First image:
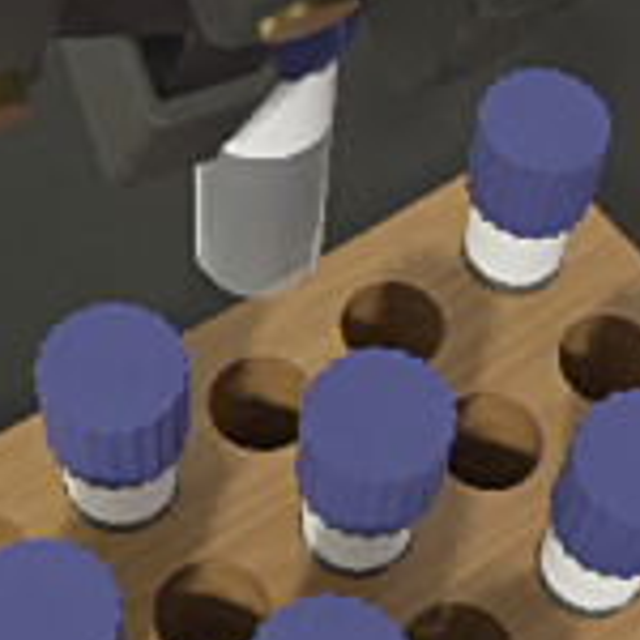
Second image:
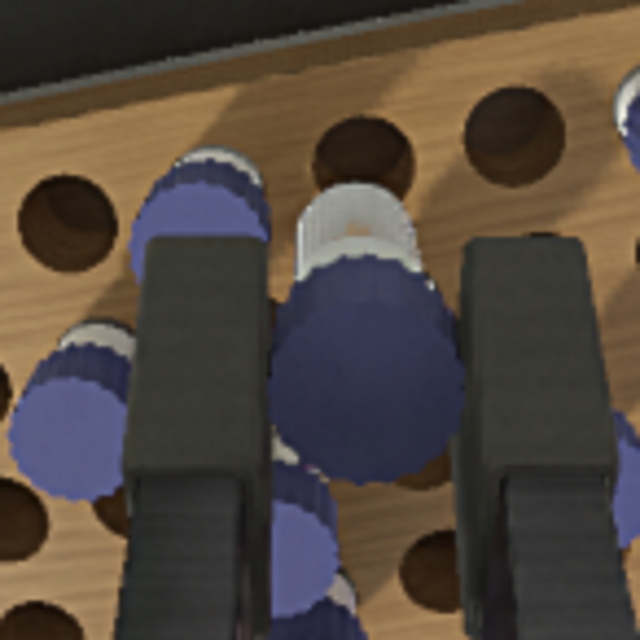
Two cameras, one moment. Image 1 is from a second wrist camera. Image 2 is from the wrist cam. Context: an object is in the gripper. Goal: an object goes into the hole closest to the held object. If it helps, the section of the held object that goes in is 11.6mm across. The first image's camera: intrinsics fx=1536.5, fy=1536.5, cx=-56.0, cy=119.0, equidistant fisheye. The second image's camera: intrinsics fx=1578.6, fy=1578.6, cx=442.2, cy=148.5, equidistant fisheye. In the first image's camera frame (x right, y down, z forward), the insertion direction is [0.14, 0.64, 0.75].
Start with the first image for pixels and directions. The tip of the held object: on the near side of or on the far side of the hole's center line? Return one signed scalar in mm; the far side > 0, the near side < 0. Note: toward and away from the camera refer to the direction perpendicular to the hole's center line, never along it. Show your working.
The first image: tip at (258, 250), hole at (262, 402)
The second image: tip at (355, 238), hole at (364, 166)
Let g be the gap along the axis, d the offset away from the first image's camera, and s the offset to the right in the first image
s ≈ -1.2 mm
In the first image it looks 14.1 mm out along the axis: 0.49 g + 0.87 d + 0.01 s = 14.1
In the second image it looks 6.9 mm out along the axis: 0.22 g - 0.83 d + 0.51 s = 6.9
Solving: g = 30.5 mm, d = -1.0 mm
Answer: -1.0
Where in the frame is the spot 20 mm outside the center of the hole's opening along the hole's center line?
(268, 303)
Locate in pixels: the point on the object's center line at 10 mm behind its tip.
(260, 185)
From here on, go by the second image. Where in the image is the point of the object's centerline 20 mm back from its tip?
(359, 298)
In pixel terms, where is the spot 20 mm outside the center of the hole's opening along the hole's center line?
(368, 207)
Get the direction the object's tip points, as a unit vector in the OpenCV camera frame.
[-0.07, -0.20, 0.98]
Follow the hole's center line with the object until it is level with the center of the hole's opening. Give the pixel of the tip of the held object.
(350, 170)
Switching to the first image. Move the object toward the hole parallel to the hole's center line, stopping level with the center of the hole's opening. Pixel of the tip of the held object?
(250, 411)
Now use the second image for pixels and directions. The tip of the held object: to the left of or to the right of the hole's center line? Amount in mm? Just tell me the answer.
1.6 mm left
